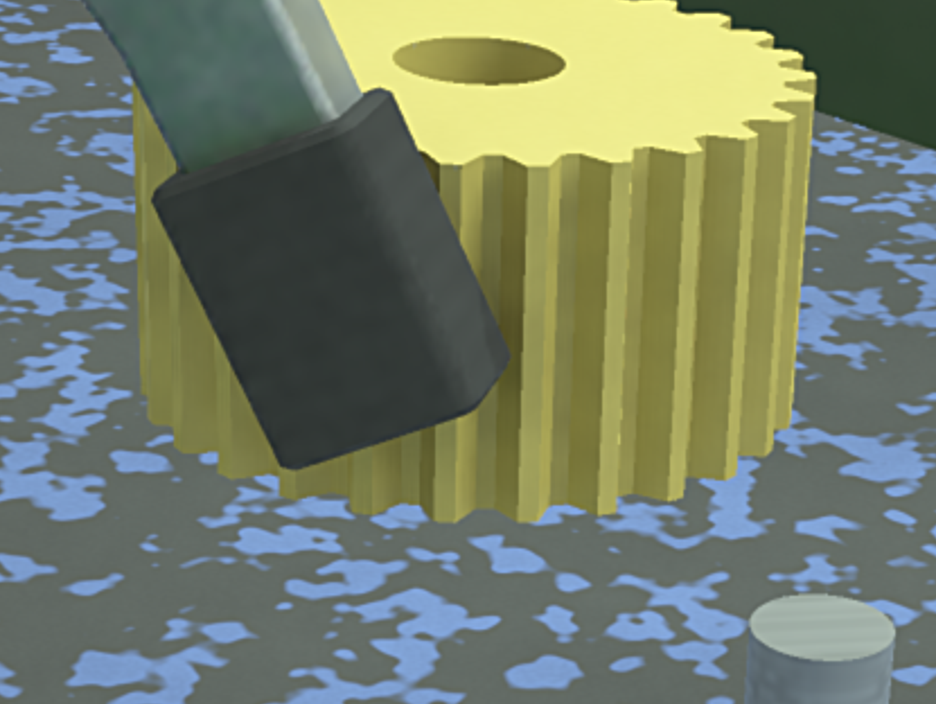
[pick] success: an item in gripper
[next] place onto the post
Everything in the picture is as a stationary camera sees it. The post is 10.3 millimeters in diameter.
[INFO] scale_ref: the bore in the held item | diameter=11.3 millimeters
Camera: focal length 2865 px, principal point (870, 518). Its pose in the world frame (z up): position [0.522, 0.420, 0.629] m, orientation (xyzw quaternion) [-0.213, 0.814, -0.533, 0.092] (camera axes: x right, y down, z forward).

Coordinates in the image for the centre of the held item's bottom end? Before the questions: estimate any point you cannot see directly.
(472, 387)
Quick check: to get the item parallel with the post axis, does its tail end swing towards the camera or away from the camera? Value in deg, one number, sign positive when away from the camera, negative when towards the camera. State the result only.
0.0
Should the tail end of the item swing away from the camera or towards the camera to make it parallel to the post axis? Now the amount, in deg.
0.0 degrees
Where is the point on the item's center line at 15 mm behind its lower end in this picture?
(476, 178)
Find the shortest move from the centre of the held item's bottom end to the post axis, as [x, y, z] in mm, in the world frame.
[-23.5, -9.3, 0.0]
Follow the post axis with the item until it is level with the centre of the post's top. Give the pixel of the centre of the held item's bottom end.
(468, 588)
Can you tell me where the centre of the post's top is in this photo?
(822, 626)
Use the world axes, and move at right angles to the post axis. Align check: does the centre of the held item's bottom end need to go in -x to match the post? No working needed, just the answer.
yes
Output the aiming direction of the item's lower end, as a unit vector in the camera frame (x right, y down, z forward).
[-0.08, 0.91, 0.41]
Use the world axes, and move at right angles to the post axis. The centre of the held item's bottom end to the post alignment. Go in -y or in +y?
-y
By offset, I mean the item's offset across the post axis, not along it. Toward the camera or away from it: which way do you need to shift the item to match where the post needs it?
Toward
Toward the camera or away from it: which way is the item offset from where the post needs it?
Away
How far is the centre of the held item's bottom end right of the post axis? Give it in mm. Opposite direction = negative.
-25
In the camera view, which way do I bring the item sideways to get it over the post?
To the right
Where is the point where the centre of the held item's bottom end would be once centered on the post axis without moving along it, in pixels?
(838, 425)
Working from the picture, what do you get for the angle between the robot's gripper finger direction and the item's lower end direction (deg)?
25.9
